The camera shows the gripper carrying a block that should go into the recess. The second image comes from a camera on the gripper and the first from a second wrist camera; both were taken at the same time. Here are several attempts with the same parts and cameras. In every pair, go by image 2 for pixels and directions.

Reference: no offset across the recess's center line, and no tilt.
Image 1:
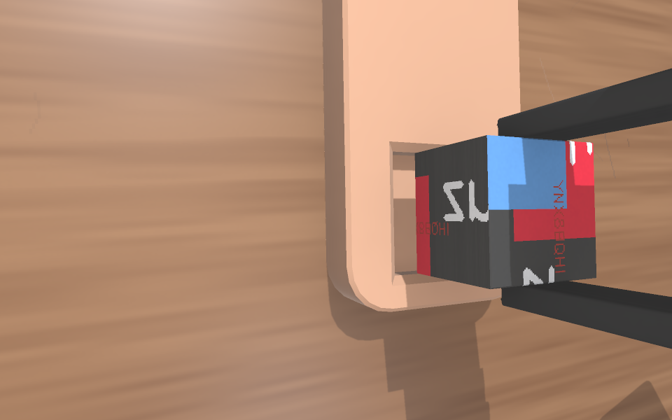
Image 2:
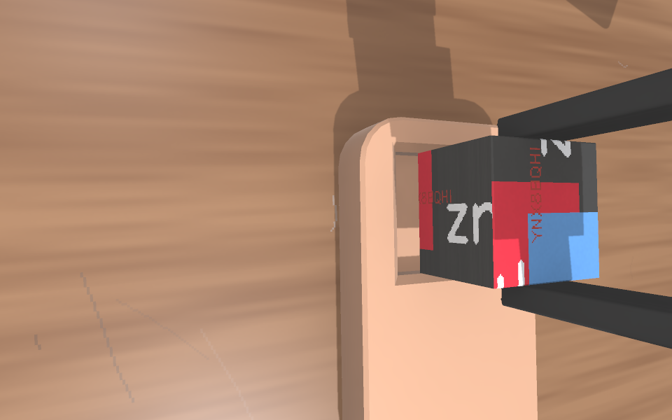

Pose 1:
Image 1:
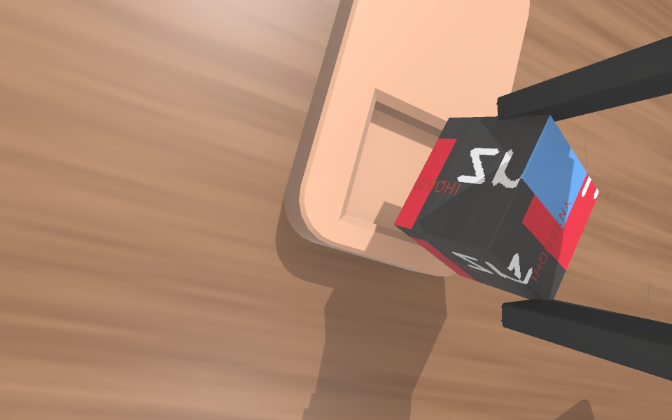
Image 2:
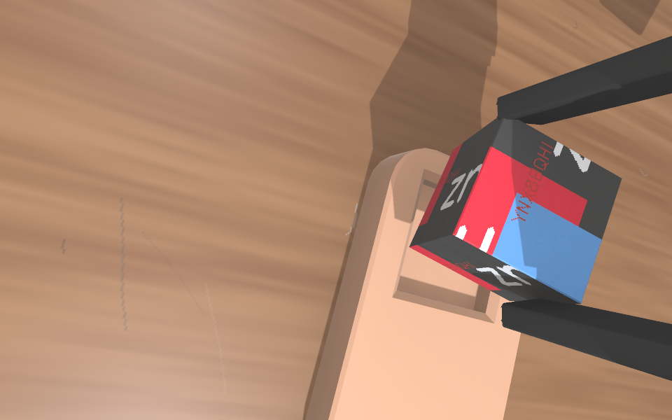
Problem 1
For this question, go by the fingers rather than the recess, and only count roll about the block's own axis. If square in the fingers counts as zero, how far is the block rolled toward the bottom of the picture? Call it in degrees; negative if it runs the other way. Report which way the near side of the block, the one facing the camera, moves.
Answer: -29
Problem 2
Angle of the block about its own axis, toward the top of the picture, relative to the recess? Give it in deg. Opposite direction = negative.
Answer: 13
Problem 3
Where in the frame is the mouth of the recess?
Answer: [460, 248]
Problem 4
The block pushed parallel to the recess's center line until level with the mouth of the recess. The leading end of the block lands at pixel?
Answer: [450, 223]
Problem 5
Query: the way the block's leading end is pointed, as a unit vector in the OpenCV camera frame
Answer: [-0.17, 0.19, 0.97]
